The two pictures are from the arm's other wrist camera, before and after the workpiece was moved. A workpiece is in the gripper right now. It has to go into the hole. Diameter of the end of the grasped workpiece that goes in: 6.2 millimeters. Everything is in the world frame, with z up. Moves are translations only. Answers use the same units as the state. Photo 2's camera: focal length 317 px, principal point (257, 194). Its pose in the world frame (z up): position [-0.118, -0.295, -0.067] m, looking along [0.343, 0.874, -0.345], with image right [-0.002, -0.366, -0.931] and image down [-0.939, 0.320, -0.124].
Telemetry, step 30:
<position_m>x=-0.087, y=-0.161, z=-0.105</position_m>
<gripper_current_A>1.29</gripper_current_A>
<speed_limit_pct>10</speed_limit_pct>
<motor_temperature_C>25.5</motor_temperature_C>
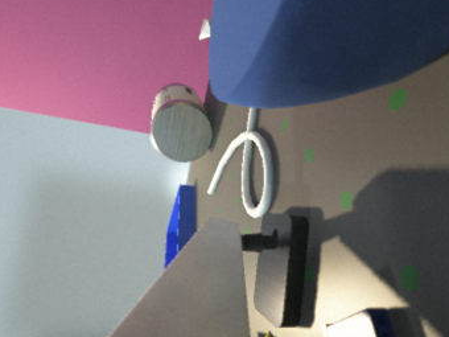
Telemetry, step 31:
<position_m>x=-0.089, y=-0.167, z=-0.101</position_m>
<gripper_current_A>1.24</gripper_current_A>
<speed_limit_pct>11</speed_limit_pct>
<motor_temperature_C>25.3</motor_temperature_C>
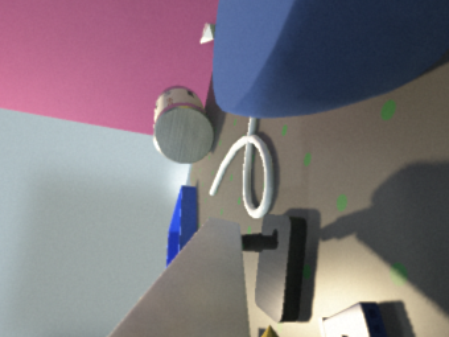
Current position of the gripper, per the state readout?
x=-0.089, y=-0.167, z=-0.101
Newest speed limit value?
11%
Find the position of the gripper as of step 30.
x=-0.087, y=-0.161, z=-0.105
